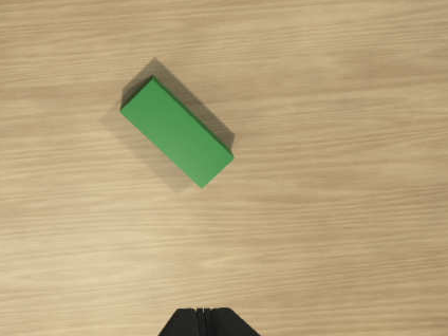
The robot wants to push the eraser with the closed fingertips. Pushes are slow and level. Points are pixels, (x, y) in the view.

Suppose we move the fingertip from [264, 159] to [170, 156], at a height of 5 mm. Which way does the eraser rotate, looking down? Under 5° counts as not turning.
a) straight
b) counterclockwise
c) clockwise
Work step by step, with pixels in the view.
In the view, it goes mostly left.
The center of mass is at [176, 131].
The push's line passes below the center of mass.
Pushing left, below the center of mass, turns it clockwise.
Answer: c
